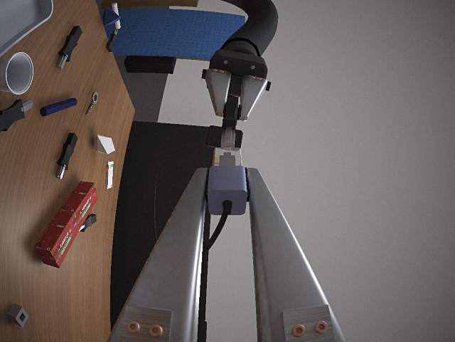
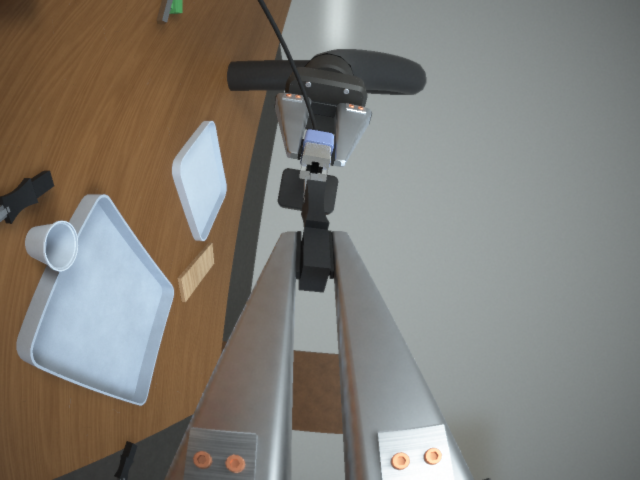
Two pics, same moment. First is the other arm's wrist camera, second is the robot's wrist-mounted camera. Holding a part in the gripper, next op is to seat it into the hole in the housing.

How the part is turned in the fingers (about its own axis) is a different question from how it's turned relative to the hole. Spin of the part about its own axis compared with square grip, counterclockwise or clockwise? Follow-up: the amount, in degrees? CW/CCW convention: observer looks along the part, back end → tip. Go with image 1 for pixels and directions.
10 degrees clockwise
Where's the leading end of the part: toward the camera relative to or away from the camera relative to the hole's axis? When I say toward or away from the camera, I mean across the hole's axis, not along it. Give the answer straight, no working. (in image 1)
Away
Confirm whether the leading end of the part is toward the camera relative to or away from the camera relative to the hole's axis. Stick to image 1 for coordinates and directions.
Away
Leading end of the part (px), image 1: (227, 145)
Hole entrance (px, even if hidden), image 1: (227, 158)
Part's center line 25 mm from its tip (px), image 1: (229, 127)
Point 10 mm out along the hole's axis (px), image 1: (227, 149)
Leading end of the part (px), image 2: (313, 180)
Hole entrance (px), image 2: (314, 168)
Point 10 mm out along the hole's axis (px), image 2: (313, 177)
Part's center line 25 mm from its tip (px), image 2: (313, 207)
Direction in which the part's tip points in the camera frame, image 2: [-0.02, -0.67, 0.75]
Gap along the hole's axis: 18.1 mm
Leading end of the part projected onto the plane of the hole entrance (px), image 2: (315, 165)
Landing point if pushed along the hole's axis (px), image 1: (227, 161)
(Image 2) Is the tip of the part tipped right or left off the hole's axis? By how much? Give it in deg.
4 degrees left
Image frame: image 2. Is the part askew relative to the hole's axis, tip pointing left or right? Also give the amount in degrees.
4 degrees left
